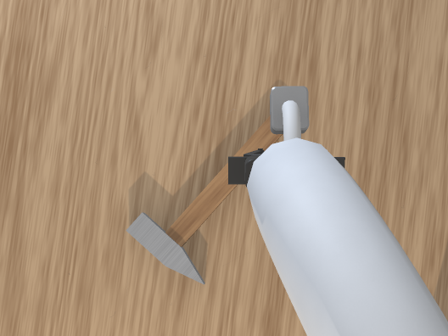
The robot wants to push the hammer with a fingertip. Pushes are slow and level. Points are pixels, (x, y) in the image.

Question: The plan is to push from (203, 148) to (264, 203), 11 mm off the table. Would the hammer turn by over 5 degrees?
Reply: Yes
